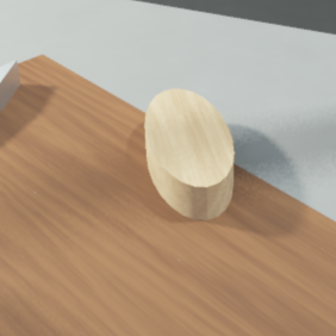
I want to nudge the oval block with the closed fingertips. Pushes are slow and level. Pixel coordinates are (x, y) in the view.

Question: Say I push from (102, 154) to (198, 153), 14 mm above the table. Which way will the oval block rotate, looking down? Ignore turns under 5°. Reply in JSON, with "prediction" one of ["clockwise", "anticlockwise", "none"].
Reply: {"prediction": "anticlockwise"}
